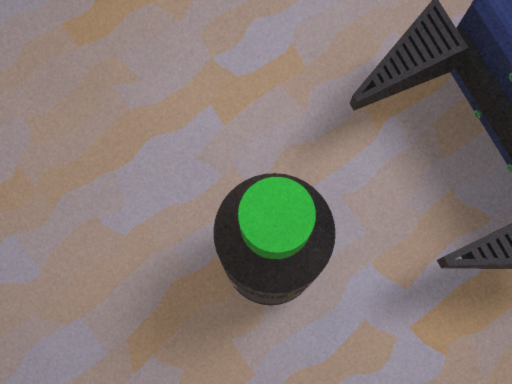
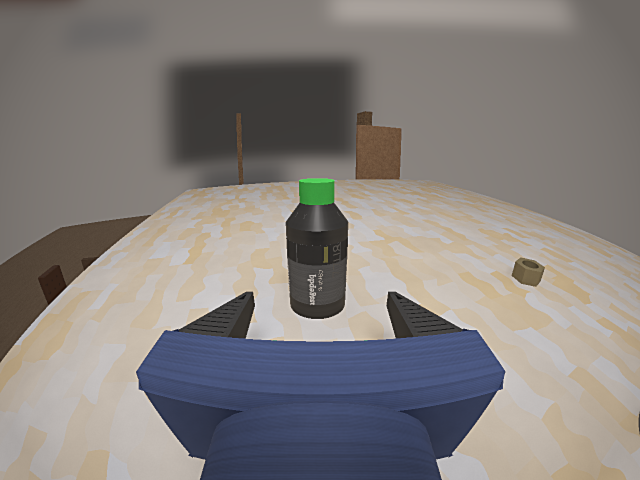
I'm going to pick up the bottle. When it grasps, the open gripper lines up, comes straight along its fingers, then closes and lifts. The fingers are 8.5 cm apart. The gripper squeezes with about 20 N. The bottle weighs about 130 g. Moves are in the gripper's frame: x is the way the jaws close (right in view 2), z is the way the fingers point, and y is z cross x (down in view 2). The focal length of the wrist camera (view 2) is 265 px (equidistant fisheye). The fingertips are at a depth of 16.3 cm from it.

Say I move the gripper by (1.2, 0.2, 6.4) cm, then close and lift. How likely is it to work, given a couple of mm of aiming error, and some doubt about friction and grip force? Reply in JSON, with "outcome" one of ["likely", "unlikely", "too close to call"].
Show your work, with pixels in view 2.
Open fingertips: (284, 259) and (383, 259)
Their height above the table: 4.6 cm
Way in: clear.
The fingers overlap it by 2.2 cm from their tips.
Width at the pads: 4.9 cm
Once gripped, the pads press on it about 10° from head-on.
Weight: about 130 g
Center of mass: (317, 256)
The pads can hold that.
Answer: {"outcome": "likely"}

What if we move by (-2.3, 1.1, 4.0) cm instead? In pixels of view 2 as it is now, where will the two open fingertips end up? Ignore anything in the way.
(239, 282) and (345, 283)

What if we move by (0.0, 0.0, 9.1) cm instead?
(275, 246) and (365, 246)

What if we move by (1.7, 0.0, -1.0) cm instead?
(277, 308) and (416, 305)

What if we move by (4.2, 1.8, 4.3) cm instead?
(320, 289) and (421, 286)

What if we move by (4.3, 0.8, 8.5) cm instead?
(321, 256) and (409, 255)

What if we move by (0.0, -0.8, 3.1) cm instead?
(262, 266) and (379, 266)

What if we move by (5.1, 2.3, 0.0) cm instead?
(334, 328) and (449, 321)

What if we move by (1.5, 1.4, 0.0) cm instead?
(278, 317) and (405, 314)
